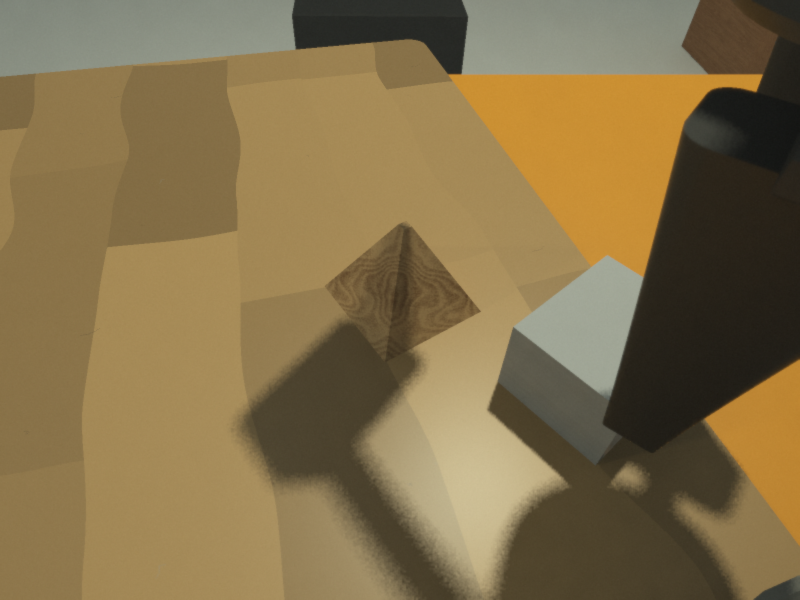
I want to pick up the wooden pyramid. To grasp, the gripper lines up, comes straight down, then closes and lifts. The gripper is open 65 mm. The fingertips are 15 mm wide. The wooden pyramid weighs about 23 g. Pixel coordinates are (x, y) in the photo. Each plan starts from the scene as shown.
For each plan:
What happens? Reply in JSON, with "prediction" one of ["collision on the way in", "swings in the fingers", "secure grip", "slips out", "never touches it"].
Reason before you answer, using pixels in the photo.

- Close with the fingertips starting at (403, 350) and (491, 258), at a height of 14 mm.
Way in: clear.
The fingers overlap it by 8 mm from their tips.
They meet a corner or a slope.
That's too steep for friction to hold.
Answer: {"prediction": "slips out"}

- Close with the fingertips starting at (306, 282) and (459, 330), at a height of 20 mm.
Way in: clear.
The fingers overlap it by 4 mm from their tips.
They meet a corner or a slope.
That's too steep for friction to hold.
Answer: {"prediction": "slips out"}
